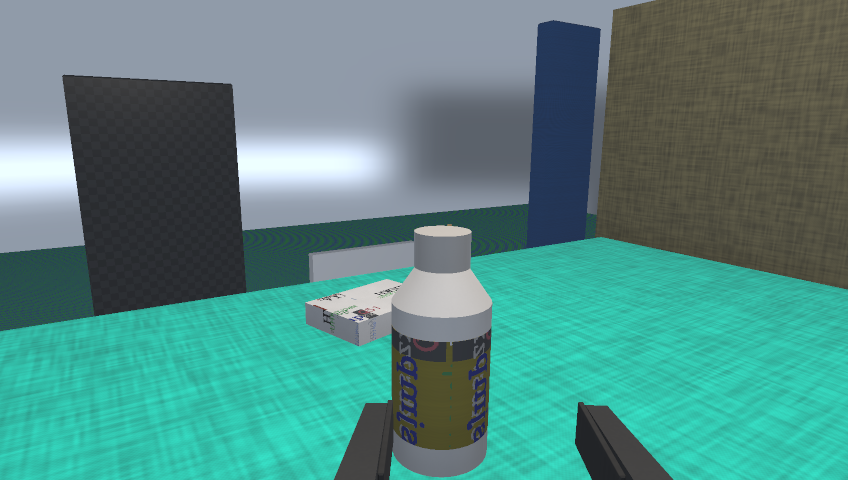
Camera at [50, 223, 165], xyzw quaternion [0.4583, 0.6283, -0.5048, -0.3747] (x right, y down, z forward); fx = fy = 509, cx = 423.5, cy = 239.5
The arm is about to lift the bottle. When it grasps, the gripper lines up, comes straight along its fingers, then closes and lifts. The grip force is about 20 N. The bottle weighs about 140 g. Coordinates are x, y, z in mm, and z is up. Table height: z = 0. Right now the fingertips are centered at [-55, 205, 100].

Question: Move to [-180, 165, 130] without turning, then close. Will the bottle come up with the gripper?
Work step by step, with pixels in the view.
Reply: Open fingertips: [406, 207] and [496, 208]
Their height above the table: 130 mm
Way in: clear.
Between the pads: nothing. They close 7 mm to the side of it.
Answer: No.
